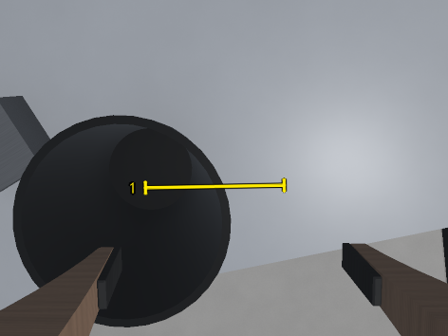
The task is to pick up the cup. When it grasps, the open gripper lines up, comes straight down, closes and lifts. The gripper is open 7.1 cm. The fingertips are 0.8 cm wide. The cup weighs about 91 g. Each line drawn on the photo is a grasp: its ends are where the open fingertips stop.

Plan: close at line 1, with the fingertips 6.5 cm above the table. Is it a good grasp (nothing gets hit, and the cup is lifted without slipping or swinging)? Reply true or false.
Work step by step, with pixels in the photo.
Open fingertips: (145, 187) and (284, 185)
Way in: clear.
The fingers overlap it by 4.9 cm from their tips.
Width at the pads: 0.7 cm
Once gripped, the pads press on it about 5° from head-on.
Weight: about 91 g
Center of mass: (140, 188), 3.9 cm horizontally from the middle of where it's gripped
The pads can hold that.
Answer: true
